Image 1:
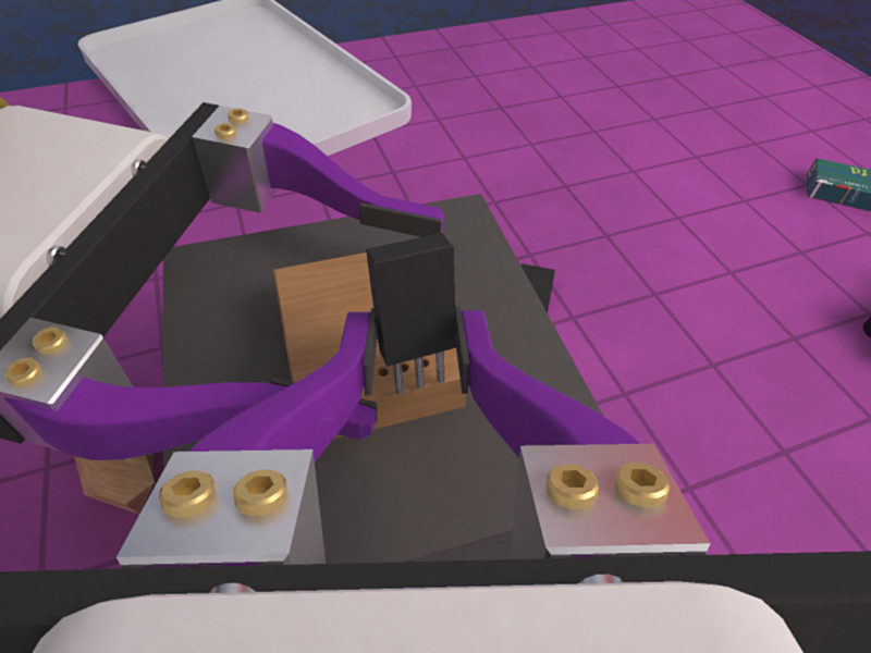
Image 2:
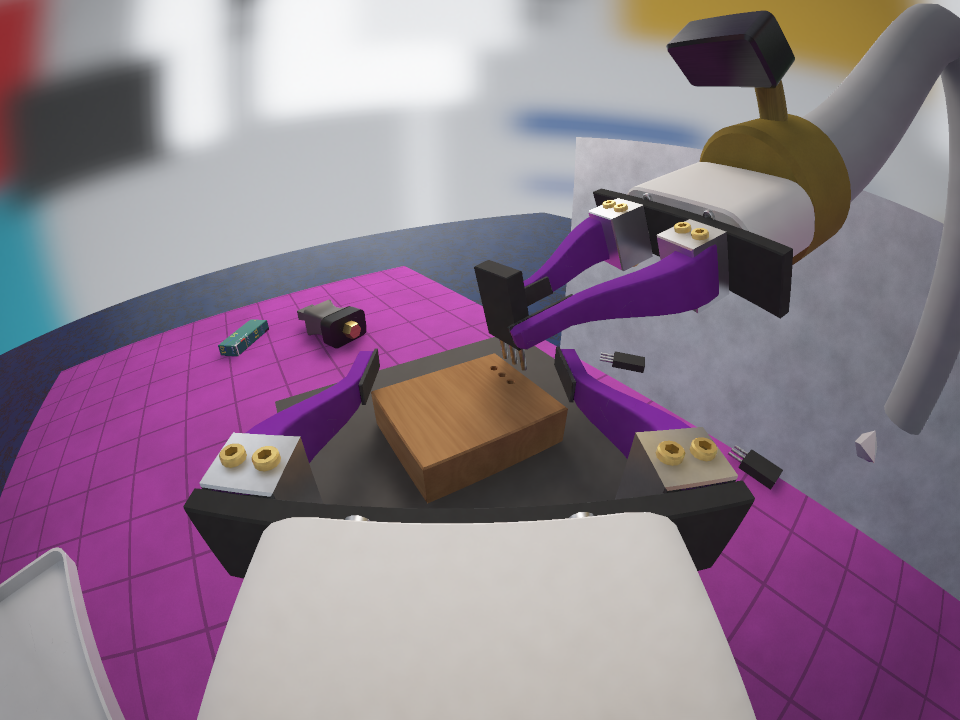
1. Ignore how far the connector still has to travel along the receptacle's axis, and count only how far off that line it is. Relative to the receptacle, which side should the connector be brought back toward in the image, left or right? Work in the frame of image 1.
Left

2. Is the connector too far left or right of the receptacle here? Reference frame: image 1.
right

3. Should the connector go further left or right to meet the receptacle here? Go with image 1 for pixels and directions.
left

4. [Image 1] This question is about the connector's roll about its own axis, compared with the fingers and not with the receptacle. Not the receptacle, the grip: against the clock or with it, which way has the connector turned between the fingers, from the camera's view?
against

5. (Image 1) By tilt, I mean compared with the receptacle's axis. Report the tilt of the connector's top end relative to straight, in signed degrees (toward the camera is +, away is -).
-13°

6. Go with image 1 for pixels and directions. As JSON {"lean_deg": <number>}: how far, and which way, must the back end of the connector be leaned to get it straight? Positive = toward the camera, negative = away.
{"lean_deg": 13}

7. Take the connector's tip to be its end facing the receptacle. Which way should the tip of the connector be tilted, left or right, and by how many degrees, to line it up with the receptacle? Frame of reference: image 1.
Left, 3 degrees

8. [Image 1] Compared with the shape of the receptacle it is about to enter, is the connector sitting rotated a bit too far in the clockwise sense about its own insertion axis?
No

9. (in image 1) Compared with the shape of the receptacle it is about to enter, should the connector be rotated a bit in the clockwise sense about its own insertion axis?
Yes

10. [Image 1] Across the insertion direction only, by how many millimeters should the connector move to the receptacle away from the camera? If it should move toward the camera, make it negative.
+6.3 mm

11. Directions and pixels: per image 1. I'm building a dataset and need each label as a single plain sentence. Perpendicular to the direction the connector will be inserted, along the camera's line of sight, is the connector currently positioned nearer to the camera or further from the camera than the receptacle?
It is positioned nearer to the camera.
